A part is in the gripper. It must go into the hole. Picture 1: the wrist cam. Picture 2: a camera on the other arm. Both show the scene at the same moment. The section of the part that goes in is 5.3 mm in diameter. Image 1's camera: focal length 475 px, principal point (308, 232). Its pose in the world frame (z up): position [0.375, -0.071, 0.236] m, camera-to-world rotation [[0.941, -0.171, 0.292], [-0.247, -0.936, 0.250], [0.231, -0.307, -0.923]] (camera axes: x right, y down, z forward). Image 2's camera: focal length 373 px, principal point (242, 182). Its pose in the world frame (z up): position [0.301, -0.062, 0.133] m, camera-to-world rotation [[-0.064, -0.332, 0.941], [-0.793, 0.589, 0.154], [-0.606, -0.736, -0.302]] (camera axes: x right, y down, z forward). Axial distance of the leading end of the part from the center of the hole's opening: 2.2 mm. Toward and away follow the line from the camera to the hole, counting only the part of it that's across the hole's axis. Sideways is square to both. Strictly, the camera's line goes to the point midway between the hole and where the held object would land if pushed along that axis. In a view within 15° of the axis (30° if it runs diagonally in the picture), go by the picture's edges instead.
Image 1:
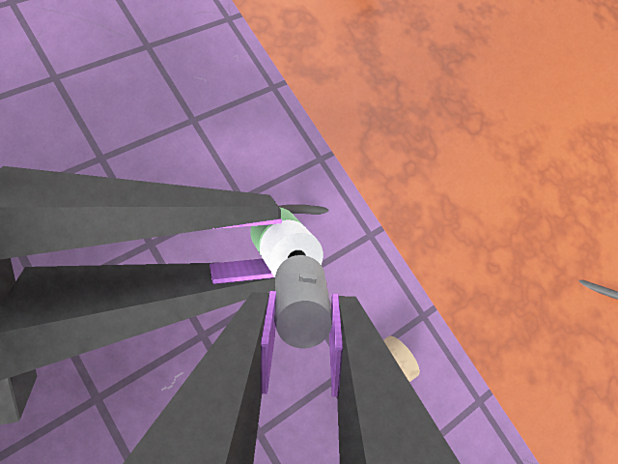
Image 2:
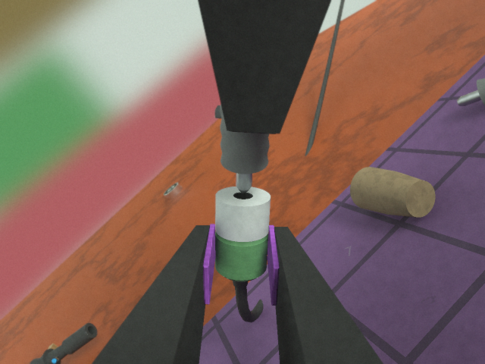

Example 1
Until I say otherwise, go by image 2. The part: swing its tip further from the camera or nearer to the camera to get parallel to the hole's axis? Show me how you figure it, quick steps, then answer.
Tip at (243, 189)
10 mm back along its center line: (244, 163)
If it were straight, that would be at (244, 159)
The difference has a component of 2.5 px nearer to the camera
At about 0.9 px/mm, that's 2.5 / 0.9 = 2.8 mm
Its back end leans asin(2.8 / 10) = 16° that way, so its tip points further from the camera
So: Nearer
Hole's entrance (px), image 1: (296, 259)
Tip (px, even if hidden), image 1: (298, 262)
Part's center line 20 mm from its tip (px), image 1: (301, 292)
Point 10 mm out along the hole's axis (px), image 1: (307, 272)
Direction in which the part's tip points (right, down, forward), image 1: [-0.06, -0.36, 0.93]
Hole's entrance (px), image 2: (243, 195)
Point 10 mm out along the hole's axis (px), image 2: (243, 166)
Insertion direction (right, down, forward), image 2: [-0.03, 0.94, 0.33]
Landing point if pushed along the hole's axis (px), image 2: (243, 195)
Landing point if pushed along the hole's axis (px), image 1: (296, 259)
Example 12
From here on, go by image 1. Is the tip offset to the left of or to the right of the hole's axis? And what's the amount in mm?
0.1 mm left
